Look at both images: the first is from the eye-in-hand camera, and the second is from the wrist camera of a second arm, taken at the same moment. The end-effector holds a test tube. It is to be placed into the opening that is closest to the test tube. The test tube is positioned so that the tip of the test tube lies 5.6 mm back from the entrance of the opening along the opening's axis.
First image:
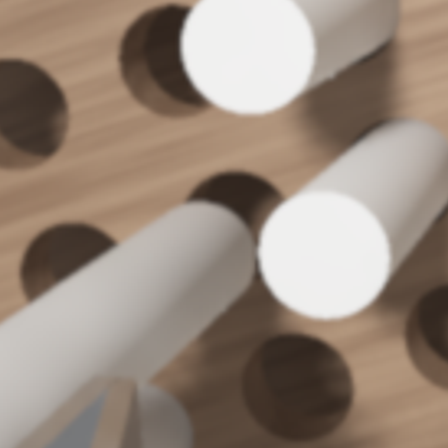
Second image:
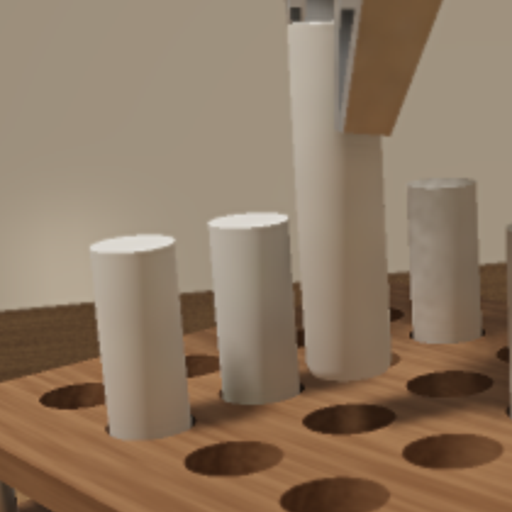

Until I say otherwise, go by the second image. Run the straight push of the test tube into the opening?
Yes. It's lined up and straight, so slide it straight in.
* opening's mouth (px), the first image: [237, 226]
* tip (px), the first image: [206, 251]
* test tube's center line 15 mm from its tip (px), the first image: [114, 325]
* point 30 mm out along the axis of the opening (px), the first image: [42, 380]
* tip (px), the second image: [349, 369]
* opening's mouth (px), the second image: [349, 418]
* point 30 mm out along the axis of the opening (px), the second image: [333, 142]
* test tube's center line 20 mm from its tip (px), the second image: [339, 184]
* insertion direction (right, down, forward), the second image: [0.03, 0.98, 0.22]
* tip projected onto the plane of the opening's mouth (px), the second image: [352, 419]
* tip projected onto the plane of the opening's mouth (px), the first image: [234, 229]
